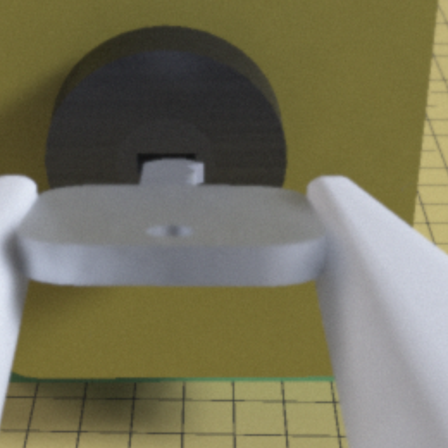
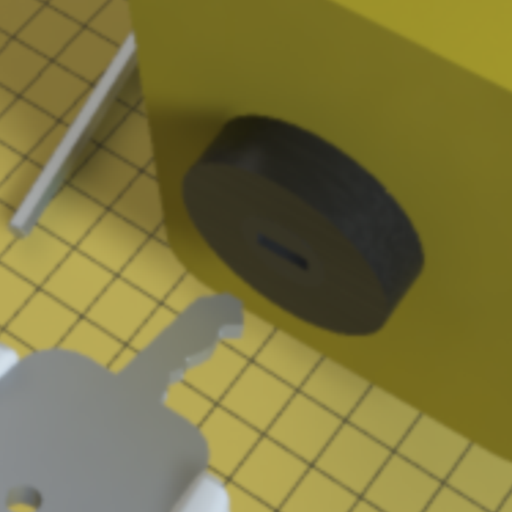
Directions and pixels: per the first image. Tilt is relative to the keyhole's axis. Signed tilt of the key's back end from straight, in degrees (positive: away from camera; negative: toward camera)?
-18°

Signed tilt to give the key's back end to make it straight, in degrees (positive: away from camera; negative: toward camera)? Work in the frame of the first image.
+18°

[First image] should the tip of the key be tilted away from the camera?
no

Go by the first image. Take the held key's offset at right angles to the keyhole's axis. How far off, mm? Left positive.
-1.0 mm

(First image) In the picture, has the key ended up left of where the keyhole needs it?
No

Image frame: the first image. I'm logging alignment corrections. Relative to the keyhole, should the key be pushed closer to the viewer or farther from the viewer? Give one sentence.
It should be pushed farther from the viewer.
